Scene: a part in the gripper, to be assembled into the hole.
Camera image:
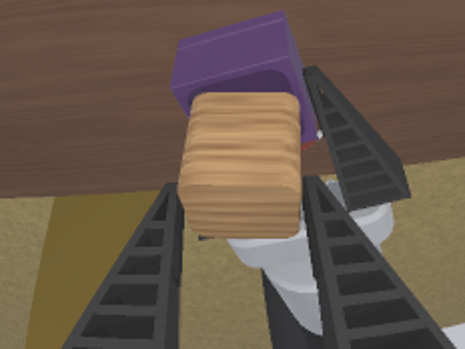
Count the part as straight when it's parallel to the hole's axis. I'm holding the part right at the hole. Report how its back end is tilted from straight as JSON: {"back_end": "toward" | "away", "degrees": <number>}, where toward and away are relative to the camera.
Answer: {"back_end": "away", "degrees": 5}

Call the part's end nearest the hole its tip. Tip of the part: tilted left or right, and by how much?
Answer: Right by 3°

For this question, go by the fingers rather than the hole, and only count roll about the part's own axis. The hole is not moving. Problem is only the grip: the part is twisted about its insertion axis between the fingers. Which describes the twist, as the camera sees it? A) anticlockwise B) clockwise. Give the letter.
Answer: A

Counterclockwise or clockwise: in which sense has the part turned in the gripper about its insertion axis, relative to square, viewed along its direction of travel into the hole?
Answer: Counterclockwise

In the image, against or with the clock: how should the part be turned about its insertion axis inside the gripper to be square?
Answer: with the clock

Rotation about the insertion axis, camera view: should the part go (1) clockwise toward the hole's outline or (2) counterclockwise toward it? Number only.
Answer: 2

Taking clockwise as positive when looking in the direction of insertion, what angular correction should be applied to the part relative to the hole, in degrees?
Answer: -15°
